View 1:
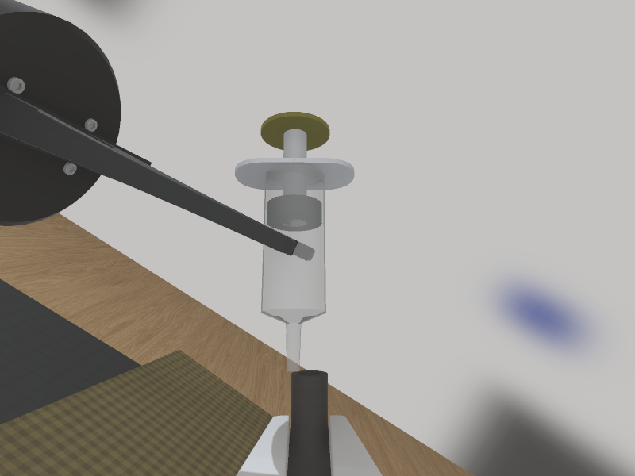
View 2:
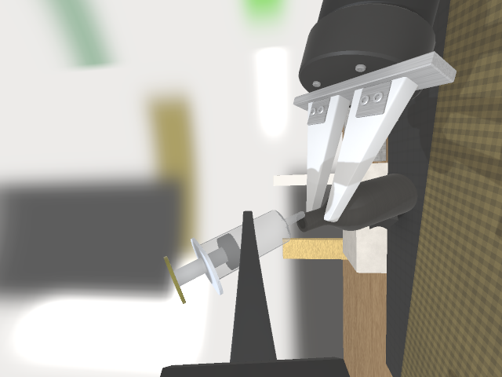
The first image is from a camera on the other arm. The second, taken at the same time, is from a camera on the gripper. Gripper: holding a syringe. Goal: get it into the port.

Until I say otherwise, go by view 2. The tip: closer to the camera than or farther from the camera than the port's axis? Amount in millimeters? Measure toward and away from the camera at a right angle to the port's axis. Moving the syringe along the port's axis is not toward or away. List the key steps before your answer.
View 2: tip at [303, 213], port at [301, 223]
View 1: tip at [293, 371], port at [309, 373]
Let g be the gap along the axis, d the offset away from view 2's camera, and s the offset downward in view 2
s ≈ -4.8 mm
In view 2 it looks -2.4 mm out along the axis: 0.84 g + 0.55 d + 0.01 s = -2.4
In view 1 it looks -4.6 mm across the axis (right is positive): 0.92 d - 0.4 s = -4.6
Solving: g = 1.8 mm, d = -7.1 mm
=> closer, 7.1 mm
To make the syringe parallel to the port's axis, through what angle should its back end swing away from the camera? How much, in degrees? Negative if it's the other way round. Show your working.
If it were straight, the syringe would be seen about 56° from end-on
It's seen about 60° from end-on
Its back end leans 60 - 56 = 4° farther from the camera, so its tip points closer to the camera
=> -4
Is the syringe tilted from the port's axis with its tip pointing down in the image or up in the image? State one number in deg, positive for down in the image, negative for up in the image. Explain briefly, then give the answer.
Tip at [303, 213]
50 mm back along its center line: [223, 254]
If it were straight, that would be at [219, 238]
The difference has a component of 16.4 px down in the image
At about 2.09 px/mm, that's 16.4 / 2.09 = 7.8 mm
Its back end leans asin(7.8 / 50) = 9° that way, so its tip points up in the image
=> -9
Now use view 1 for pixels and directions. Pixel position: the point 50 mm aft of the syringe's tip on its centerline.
[294, 203]
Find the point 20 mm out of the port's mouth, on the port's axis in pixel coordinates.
[309, 305]
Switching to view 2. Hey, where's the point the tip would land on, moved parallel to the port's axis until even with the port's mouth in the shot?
[305, 213]
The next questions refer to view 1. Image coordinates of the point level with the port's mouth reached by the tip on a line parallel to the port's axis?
[293, 378]
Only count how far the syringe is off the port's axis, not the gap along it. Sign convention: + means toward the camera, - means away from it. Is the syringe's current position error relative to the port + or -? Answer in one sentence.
The error is +.
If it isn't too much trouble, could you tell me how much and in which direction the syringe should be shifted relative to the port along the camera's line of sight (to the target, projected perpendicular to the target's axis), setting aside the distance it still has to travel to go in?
7.2 mm away from the camera
